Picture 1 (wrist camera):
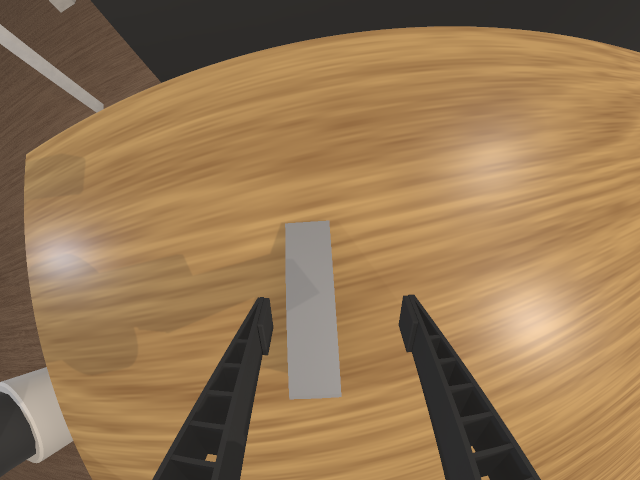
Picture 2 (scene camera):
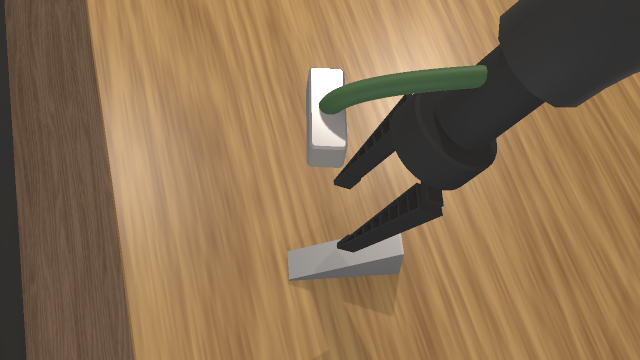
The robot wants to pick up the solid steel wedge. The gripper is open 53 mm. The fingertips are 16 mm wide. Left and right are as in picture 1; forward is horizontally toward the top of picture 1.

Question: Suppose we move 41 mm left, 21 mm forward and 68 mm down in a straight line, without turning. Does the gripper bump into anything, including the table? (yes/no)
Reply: yes
